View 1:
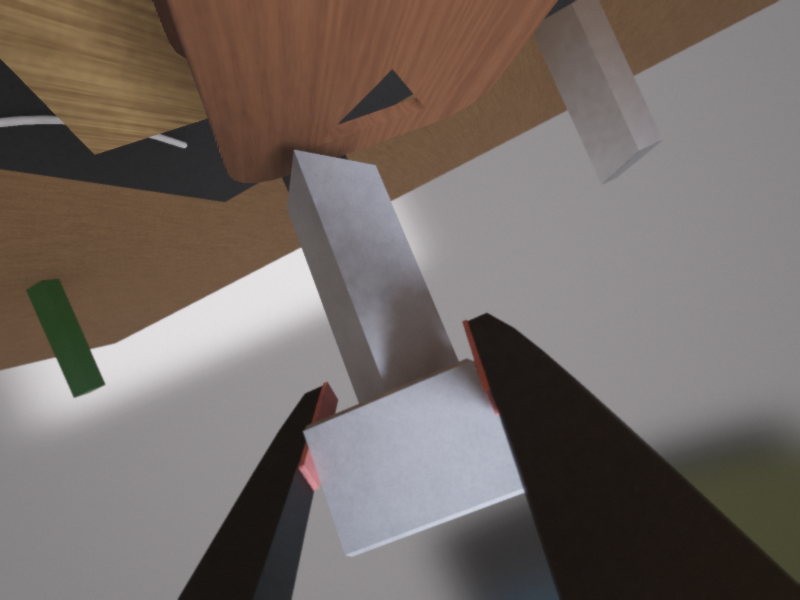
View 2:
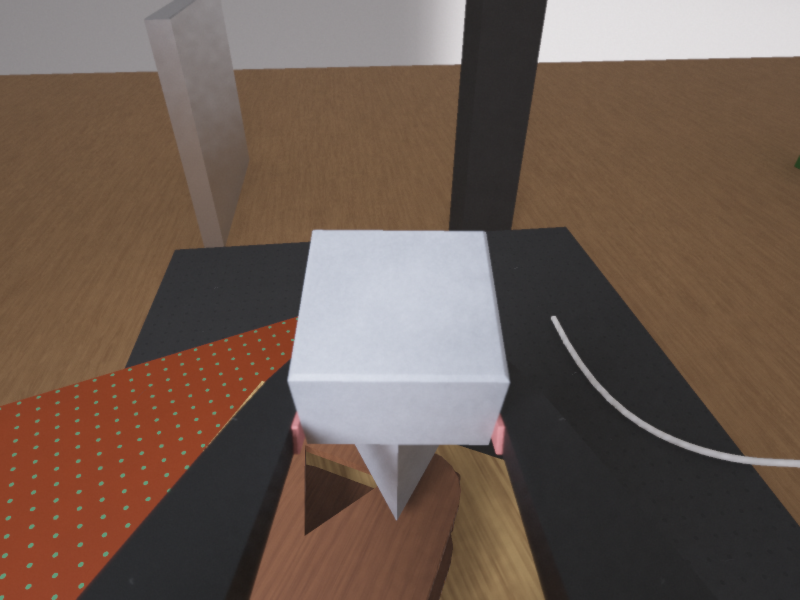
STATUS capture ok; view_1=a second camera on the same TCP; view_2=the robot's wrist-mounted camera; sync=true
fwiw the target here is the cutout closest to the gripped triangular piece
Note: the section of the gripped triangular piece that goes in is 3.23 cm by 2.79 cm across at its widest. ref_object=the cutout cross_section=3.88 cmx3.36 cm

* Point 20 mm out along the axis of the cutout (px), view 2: (330, 451)
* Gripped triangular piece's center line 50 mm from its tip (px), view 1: (377, 324)
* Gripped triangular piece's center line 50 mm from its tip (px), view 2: (397, 405)

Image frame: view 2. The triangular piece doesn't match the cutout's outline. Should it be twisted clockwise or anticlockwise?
clockwise

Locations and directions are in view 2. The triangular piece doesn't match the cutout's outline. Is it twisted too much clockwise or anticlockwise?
anticlockwise

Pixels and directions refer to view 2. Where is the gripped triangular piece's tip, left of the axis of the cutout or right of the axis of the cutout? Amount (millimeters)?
Right, 24.1 mm

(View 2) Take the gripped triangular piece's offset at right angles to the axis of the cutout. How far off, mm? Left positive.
-24.1 mm
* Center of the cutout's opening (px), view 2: (334, 483)

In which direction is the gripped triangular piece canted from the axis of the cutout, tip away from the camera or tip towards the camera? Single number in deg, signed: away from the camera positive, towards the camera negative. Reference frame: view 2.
+12

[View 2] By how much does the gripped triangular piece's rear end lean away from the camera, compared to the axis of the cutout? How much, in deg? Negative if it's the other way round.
-12
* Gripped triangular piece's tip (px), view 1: (318, 174)
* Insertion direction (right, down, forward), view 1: [-0.41, -0.91, 0.01]
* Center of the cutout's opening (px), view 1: (377, 110)
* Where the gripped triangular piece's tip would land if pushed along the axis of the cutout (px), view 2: (396, 483)
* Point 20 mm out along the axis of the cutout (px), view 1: (405, 171)

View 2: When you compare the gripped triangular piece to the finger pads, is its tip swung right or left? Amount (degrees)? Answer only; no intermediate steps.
Left, 1°
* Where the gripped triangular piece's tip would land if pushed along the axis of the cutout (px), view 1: (306, 147)
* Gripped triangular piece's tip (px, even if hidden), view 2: (397, 469)

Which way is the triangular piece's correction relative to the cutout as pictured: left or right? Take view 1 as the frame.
Right
